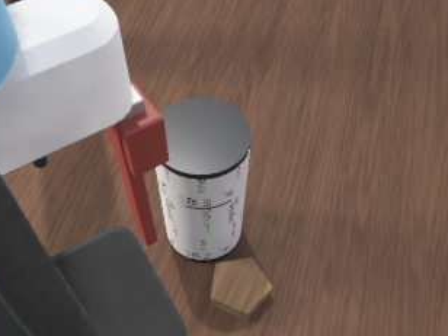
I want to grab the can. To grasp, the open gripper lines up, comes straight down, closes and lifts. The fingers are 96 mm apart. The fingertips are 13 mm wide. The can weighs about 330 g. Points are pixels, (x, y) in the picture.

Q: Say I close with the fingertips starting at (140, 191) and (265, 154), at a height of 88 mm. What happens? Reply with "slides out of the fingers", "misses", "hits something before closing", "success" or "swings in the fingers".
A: success
